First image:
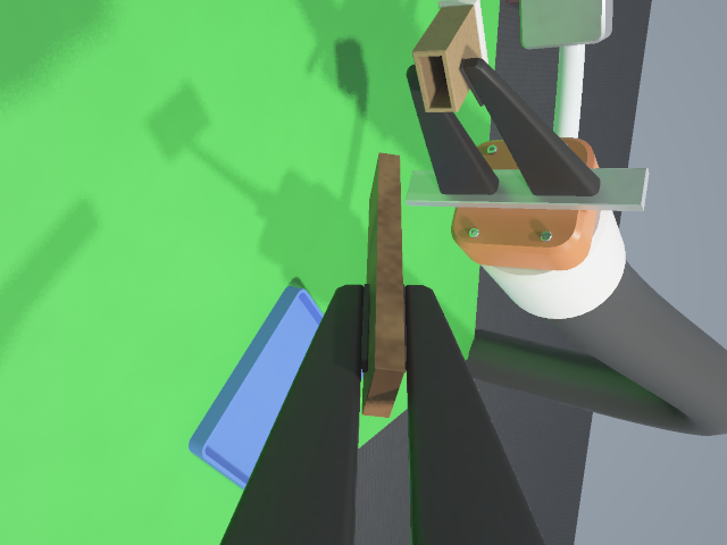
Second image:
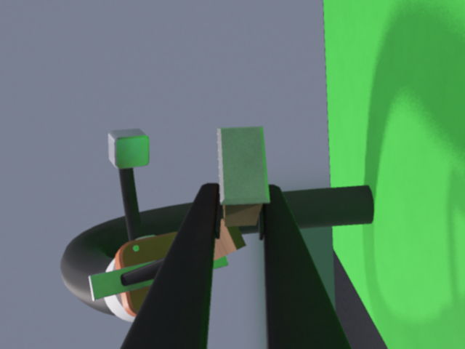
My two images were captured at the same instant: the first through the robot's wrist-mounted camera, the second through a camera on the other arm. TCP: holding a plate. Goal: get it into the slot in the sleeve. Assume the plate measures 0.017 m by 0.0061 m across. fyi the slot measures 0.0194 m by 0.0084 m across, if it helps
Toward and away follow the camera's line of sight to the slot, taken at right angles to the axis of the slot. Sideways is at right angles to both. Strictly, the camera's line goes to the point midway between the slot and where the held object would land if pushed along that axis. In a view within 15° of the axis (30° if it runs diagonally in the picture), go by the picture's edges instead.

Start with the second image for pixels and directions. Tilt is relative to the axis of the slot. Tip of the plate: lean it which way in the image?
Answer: Left

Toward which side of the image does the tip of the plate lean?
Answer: Right

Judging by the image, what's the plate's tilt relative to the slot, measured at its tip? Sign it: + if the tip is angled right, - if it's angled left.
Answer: 22°

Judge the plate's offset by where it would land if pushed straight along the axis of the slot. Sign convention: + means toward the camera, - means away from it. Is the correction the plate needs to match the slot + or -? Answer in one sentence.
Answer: The correction is -.

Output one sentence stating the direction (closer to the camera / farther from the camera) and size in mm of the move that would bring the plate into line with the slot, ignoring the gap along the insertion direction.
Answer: Move it 2 mm farther from the camera.

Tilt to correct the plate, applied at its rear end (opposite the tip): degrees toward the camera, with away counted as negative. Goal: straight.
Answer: -3°

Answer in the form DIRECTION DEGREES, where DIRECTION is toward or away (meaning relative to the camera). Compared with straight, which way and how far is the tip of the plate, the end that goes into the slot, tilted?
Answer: away 3

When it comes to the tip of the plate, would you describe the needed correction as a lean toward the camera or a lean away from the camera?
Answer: Toward
